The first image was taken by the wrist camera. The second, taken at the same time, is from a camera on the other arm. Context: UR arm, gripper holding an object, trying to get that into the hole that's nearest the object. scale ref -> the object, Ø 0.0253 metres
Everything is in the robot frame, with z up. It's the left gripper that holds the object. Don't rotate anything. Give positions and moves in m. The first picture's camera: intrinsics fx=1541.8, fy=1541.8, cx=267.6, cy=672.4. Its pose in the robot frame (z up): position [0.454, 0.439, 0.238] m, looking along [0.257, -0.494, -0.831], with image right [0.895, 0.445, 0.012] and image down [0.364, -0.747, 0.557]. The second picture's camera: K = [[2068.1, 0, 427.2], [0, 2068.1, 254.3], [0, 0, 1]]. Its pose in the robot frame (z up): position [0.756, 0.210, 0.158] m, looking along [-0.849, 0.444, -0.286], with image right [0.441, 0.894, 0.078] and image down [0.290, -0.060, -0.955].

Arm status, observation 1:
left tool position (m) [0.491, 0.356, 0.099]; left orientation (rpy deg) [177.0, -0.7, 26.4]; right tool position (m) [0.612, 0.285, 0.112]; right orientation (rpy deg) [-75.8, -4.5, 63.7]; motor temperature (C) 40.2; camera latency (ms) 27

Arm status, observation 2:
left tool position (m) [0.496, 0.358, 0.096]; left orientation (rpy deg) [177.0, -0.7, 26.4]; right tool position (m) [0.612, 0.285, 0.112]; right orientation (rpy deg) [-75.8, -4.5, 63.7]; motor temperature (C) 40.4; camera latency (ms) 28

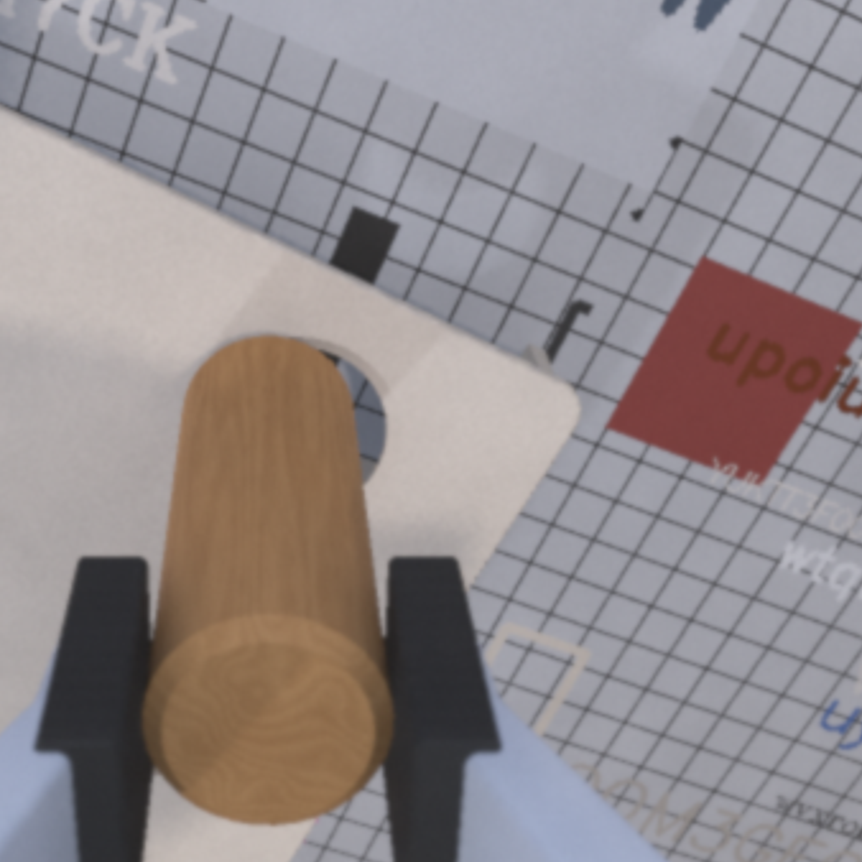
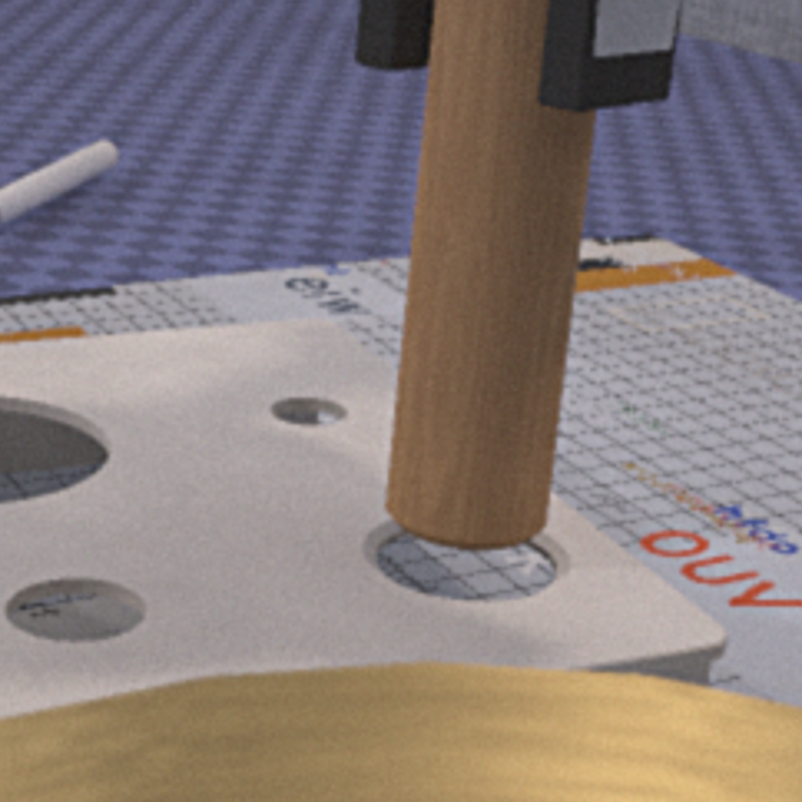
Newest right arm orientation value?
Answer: [-75.8, -4.5, 63.7]
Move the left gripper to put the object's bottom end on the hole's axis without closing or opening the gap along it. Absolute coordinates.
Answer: [0.502, 0.356, 0.096]
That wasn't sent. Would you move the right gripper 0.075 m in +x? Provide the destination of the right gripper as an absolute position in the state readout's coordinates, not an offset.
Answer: [0.687, 0.285, 0.112]
